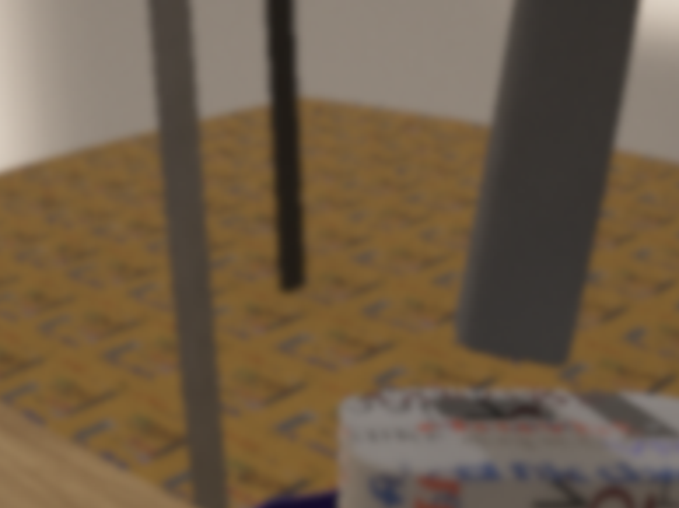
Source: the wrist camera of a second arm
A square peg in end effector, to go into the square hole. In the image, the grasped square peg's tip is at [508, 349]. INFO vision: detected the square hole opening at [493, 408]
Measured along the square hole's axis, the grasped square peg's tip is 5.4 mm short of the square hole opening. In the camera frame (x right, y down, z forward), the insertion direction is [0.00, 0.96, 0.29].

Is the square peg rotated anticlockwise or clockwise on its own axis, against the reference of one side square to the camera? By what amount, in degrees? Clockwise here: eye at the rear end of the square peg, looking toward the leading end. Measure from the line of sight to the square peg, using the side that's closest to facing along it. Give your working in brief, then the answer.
Across its leading end, its midline runs from [461, 341] to [554, 357]
Square to the camera, that would run from [460, 338] to [555, 360]
So it's rolled about 13° anticlockwise
Answer: anticlockwise, 13°

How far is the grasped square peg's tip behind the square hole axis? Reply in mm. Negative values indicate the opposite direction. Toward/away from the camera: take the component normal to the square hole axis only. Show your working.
Leading end at [508, 349], square hole at [493, 408]
Gap along the axis ≈ 5.4 mm
Pushed straight in, it lands at [505, 405]
Its miss has a component of 4.0 px away from the viewer
Scale that way ≈ 1.96 px/mm
Offset = 4.0 / 1.96 = 2.0 mm
Answer: +2.0
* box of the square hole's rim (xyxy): [427, 396, 564, 421]
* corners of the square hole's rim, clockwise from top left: [427, 396], [537, 398], [564, 421], [442, 419]
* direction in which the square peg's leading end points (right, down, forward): [-0.15, 0.92, 0.37]
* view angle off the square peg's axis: 79°
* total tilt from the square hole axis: 10°
